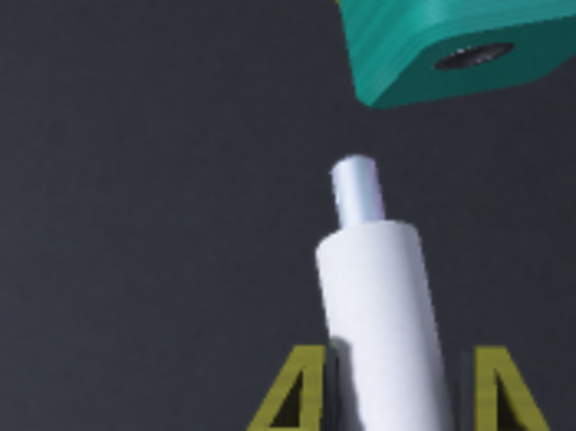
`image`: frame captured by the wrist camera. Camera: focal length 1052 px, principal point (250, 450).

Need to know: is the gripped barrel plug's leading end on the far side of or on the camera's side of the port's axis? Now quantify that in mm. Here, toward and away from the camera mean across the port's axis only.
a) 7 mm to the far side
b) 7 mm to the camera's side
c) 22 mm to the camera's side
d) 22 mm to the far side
d
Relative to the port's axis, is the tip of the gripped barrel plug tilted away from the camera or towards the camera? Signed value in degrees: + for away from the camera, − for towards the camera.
+19
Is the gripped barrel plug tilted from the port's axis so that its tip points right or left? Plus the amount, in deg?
left, 1°
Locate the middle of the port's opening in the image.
(473, 56)
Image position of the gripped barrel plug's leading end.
(352, 163)
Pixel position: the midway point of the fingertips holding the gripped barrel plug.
(398, 365)
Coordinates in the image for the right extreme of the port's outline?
(502, 49)
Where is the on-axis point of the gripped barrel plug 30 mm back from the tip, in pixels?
(393, 394)
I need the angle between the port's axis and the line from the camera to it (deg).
78°
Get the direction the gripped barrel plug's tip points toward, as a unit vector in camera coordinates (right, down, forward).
[-0.14, -0.96, 0.24]
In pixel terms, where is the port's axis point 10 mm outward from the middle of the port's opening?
(490, 156)
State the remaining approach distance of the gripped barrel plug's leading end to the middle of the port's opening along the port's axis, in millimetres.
4 mm
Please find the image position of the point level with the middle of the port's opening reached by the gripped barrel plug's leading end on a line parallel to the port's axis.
(345, 127)
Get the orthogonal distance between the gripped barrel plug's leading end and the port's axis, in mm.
26 mm
